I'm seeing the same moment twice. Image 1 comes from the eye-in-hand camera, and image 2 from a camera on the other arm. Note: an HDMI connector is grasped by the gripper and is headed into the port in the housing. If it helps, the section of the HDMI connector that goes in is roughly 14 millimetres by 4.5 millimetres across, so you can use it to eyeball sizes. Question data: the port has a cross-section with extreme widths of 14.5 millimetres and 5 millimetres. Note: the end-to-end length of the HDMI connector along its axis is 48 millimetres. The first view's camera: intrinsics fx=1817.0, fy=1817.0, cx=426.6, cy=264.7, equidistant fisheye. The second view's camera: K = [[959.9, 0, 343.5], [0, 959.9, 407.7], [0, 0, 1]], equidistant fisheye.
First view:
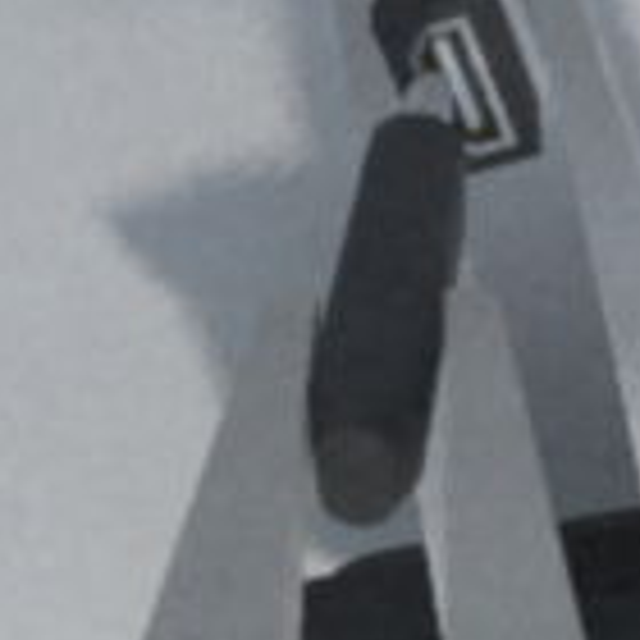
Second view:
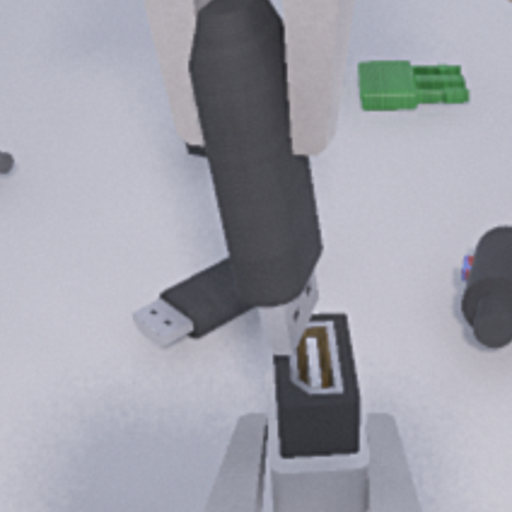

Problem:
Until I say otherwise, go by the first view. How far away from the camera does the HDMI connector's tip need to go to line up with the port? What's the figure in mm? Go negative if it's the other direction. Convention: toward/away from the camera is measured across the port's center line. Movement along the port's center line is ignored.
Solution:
-1

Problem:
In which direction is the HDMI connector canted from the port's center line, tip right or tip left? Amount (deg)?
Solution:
7° right

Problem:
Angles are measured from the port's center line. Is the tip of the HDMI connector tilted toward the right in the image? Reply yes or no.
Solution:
yes

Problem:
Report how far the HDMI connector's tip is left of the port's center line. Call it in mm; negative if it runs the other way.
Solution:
3

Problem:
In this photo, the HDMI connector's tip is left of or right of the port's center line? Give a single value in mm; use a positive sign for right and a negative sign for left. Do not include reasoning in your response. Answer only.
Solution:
-3

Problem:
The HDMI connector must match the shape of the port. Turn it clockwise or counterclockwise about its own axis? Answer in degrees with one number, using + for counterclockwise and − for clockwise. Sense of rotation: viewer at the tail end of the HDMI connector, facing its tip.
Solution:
20
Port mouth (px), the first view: (458,90)
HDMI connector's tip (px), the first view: (430,129)
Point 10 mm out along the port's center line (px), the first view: (460,148)
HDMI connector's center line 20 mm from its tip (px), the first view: (402,257)
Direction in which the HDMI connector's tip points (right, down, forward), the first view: [0.13, -0.64, 0.76]
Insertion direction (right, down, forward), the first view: [0.00, -0.64, 0.77]
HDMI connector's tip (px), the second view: (291,326)
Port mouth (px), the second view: (313,356)
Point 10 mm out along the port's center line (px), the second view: (312,301)
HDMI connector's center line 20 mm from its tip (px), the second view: (268,203)
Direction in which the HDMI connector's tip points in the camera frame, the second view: [0.12, 0.76, 0.64]
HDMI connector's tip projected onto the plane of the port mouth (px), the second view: (292,357)
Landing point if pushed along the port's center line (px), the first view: (430,97)
